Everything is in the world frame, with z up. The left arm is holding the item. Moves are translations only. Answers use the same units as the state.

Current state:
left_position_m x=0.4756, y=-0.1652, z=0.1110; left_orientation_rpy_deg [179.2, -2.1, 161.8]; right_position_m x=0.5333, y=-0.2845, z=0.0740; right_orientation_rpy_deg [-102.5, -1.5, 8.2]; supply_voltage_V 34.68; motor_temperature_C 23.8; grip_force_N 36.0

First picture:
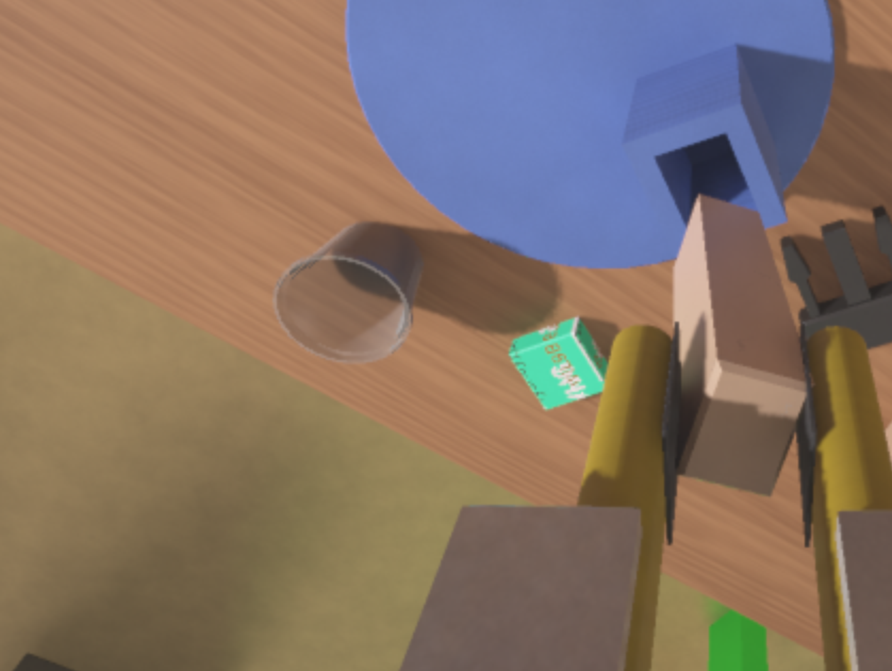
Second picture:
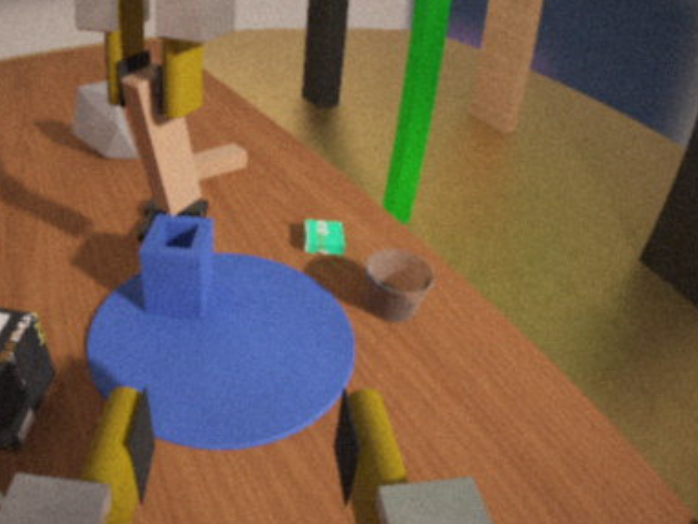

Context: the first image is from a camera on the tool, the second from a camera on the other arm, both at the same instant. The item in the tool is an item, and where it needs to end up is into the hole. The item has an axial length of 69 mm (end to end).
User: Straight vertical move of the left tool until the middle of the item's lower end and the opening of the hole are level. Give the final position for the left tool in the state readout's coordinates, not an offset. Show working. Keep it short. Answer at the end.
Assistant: Now at x=0.4756, y=-0.1652, z=0.1110
Move by x=0.0000, y=0.0000, z=-0.0148
x: 0.4756 + 0.0000 = 0.4756
y: -0.1652 + 0.0000 = -0.1652
z: 0.1110 - 0.0148 = 0.0962
Answer: x=0.4756, y=-0.1652, z=0.0962
